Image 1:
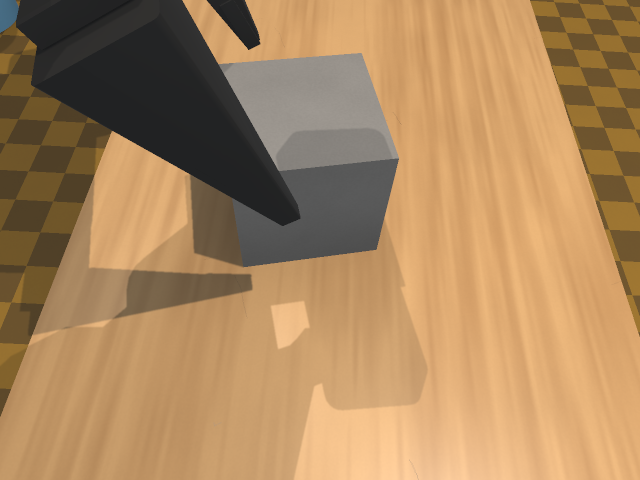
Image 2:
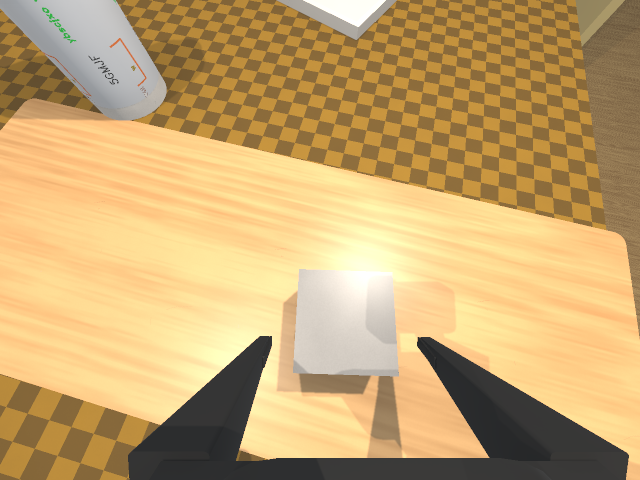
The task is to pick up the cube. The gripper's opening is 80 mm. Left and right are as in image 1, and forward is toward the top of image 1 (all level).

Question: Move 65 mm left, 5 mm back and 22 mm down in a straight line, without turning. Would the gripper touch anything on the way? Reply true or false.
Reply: false
